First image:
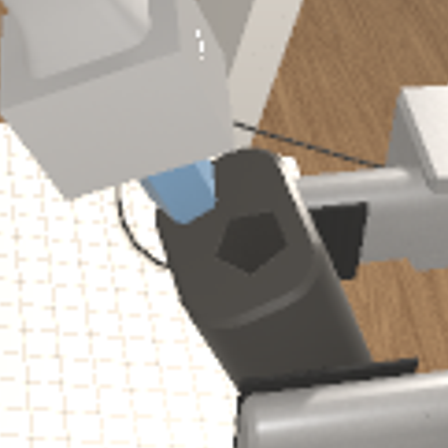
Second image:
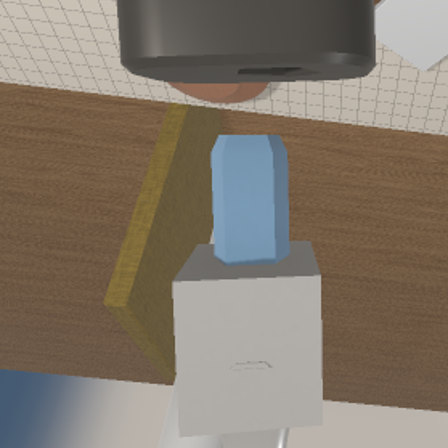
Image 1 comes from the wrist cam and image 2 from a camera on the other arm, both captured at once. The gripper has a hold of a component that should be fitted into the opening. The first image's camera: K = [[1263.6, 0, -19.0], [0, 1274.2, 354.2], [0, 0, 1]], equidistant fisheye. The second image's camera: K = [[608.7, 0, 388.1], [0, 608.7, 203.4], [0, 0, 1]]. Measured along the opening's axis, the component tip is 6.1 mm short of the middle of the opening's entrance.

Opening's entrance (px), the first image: (250, 240)
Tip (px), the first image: (191, 199)
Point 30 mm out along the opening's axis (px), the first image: (159, 76)
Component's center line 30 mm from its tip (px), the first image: (82, 25)
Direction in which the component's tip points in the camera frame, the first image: [0.48, 0.48, 0.73]
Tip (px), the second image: (248, 135)
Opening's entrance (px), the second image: (276, 72)
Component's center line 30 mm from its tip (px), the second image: (255, 398)
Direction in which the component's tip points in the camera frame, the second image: [0.00, -0.99, -0.12]
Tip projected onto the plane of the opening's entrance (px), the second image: (245, 77)
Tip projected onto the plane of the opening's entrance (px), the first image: (208, 228)
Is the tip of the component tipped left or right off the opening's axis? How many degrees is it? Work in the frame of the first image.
Right, 1°
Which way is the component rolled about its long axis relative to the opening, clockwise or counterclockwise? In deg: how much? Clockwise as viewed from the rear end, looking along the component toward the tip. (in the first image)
Clockwise, 12°
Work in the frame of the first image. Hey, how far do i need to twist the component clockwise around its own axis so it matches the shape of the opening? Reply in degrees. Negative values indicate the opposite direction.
-12
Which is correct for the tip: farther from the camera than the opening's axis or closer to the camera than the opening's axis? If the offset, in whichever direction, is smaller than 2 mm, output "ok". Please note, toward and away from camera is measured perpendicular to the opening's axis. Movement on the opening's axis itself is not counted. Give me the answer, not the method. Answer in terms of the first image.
Farther
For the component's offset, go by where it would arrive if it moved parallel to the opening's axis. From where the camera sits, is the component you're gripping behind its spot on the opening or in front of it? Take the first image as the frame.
Behind
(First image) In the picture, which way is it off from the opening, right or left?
left
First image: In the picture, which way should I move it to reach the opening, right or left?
right
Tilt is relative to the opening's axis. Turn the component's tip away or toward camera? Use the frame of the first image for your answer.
away
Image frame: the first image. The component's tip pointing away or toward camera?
toward
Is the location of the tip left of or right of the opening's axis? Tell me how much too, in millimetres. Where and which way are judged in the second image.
Left, 3.1 mm
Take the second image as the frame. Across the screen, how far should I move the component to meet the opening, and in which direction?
3.1 mm to the right
